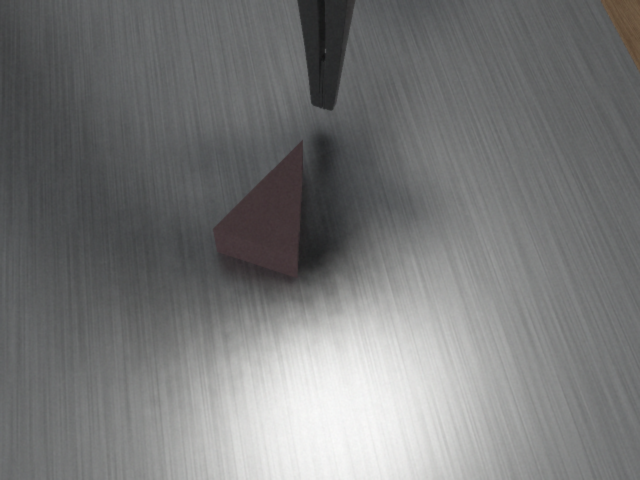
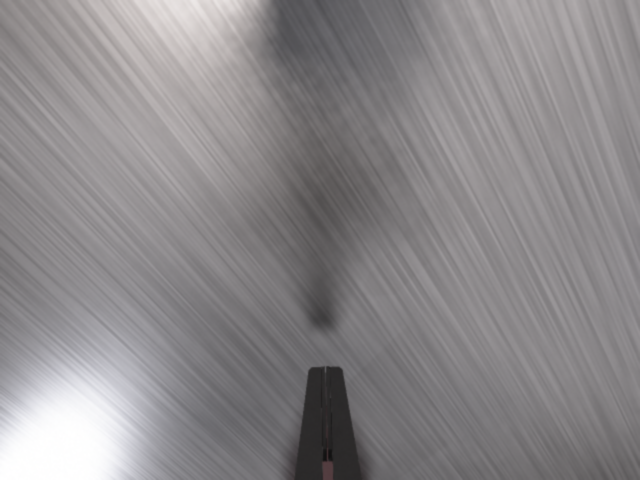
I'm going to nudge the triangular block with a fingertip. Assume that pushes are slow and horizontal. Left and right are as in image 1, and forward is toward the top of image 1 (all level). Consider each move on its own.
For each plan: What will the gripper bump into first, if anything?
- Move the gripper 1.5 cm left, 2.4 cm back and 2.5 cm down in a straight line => The table
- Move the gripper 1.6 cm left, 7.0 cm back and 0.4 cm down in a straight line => The triangular block
